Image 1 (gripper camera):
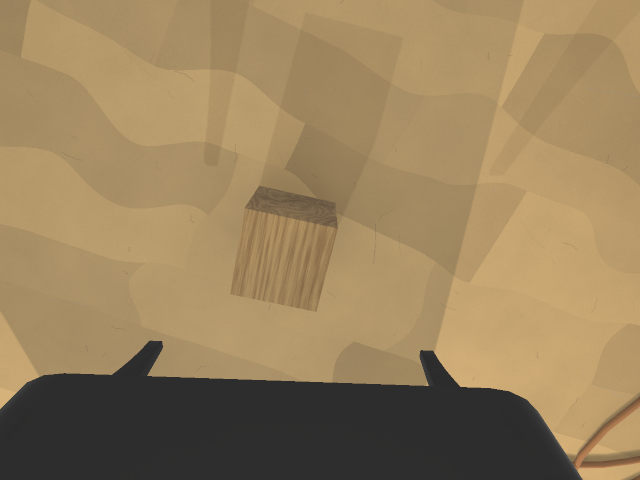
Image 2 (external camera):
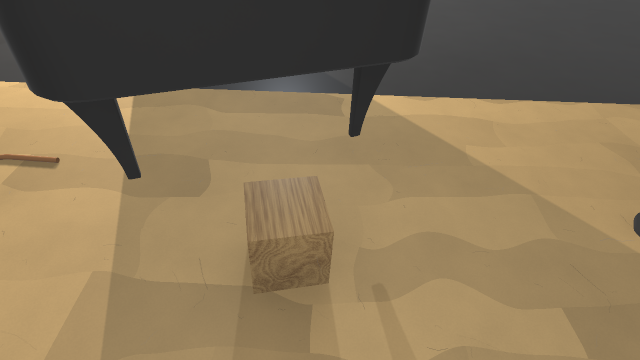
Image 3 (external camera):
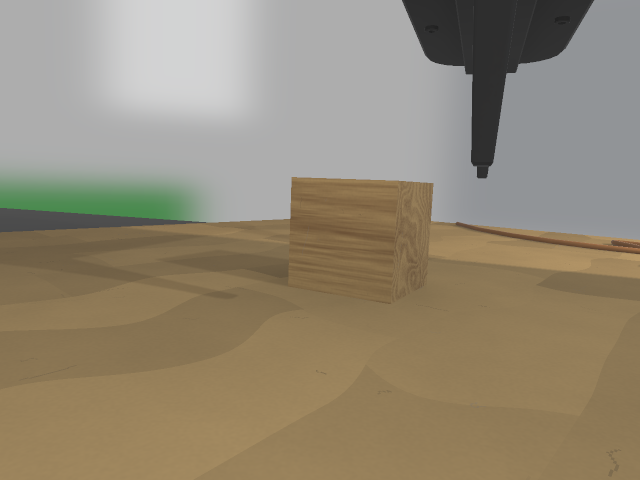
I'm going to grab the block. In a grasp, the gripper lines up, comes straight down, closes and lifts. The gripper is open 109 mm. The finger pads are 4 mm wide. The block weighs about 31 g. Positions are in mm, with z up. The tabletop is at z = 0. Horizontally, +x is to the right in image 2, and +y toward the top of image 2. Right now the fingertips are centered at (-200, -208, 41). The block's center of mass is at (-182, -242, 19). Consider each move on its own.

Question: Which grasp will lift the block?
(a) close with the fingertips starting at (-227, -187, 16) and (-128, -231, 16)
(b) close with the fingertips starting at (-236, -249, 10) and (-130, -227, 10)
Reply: (b)

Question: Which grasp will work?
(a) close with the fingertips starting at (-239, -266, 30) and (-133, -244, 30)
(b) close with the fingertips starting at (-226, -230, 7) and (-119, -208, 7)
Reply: (a)

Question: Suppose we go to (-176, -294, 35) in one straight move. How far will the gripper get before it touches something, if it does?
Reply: All the way

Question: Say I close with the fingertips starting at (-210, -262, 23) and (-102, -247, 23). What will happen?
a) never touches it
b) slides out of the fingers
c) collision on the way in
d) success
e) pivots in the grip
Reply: b

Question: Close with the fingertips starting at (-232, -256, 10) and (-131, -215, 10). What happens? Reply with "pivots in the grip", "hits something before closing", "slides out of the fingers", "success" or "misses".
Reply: success

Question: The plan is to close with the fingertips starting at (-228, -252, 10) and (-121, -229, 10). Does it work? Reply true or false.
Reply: true
